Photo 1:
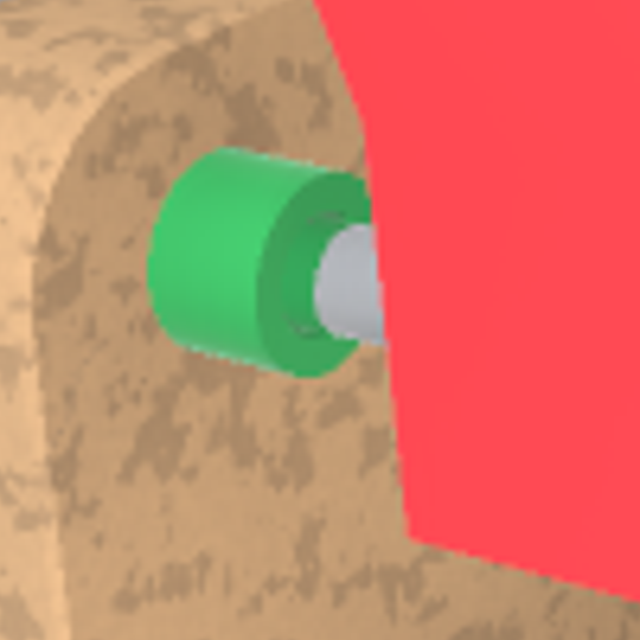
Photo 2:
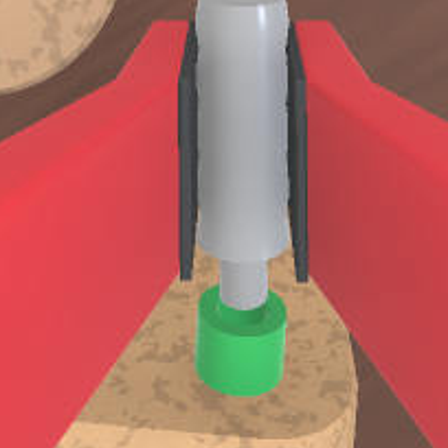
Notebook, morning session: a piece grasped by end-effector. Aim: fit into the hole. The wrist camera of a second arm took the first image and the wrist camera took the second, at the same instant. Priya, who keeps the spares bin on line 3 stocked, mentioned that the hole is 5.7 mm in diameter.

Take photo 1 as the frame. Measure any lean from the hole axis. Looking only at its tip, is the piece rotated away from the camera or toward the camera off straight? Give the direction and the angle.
Toward the camera, 5°
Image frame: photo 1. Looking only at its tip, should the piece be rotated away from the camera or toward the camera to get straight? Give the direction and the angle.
Away from the camera, 5°
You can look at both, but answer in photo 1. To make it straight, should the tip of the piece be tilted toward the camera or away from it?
The tip should be tilted 5° away from the camera.
